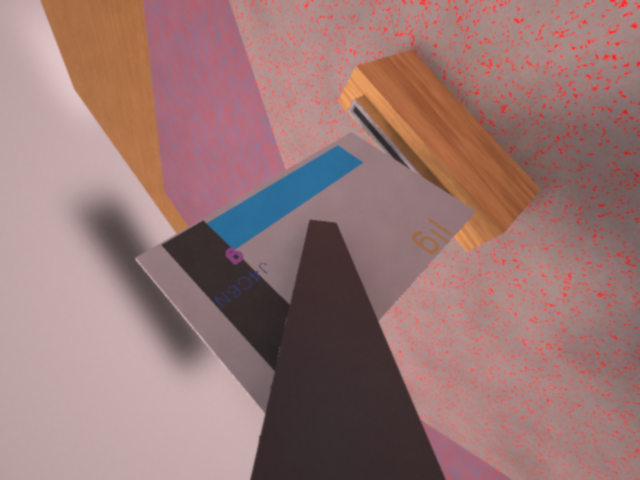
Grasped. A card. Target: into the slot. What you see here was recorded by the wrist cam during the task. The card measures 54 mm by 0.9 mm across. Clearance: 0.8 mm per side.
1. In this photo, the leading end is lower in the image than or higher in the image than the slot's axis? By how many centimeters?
Lower, 0.34 cm

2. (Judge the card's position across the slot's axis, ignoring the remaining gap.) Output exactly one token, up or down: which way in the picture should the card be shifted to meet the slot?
up

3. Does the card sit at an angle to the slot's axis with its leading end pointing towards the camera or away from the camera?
Towards

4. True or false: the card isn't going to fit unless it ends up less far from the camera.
False

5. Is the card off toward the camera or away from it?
toward

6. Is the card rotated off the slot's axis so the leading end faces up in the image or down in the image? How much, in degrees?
Up, 4°

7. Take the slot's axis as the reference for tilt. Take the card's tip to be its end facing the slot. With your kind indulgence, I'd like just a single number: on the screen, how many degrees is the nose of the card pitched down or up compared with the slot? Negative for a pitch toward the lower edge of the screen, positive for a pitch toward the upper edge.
+4°

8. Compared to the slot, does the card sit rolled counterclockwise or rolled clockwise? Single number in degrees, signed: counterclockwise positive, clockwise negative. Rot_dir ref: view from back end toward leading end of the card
+18

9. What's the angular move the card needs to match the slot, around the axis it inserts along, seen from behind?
18 degrees clockwise
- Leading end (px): (408, 169)
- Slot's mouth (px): (400, 163)
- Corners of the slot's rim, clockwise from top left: (354, 106), (452, 219), (447, 222), (351, 111)
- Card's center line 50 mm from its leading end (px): (310, 245)
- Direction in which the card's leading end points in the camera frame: [0.69, -0.54, 0.49]
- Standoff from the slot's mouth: 0.24 cm
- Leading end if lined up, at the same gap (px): (396, 165)
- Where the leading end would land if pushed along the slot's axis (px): (412, 166)
